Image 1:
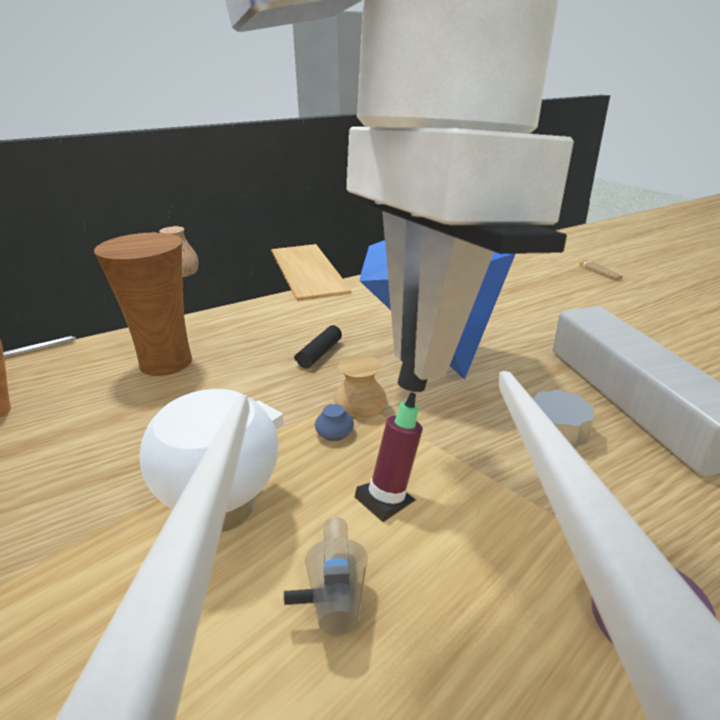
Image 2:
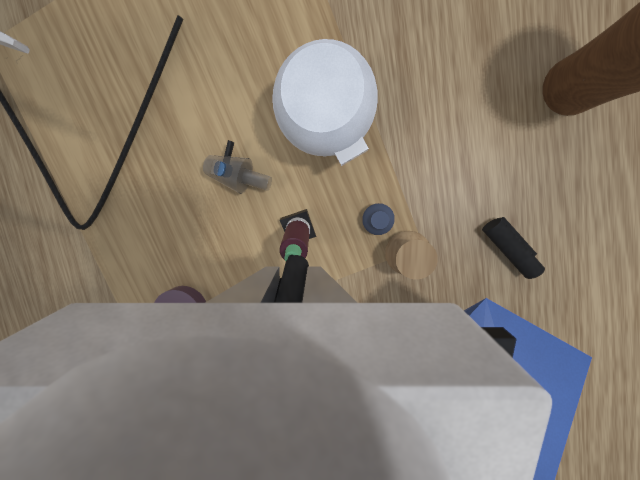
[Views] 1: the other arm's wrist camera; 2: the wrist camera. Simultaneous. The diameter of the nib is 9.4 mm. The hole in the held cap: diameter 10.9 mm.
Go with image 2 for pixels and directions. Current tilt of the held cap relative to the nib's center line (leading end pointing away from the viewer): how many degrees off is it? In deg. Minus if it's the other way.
0
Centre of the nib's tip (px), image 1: (412, 393)
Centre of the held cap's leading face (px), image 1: (410, 386)
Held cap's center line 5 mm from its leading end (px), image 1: (413, 376)
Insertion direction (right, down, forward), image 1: [-0.21, 0.93, 0.32]
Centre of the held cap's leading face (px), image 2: (297, 265)
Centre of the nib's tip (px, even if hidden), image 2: (291, 263)
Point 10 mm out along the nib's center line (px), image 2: (289, 272)
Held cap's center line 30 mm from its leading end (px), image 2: (291, 299)
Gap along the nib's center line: 2.1 mm
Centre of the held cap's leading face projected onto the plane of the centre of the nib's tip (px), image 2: (297, 263)
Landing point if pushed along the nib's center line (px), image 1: (409, 390)
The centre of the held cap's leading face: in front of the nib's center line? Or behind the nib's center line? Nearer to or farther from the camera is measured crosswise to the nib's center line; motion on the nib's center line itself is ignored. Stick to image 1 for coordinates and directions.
Behind
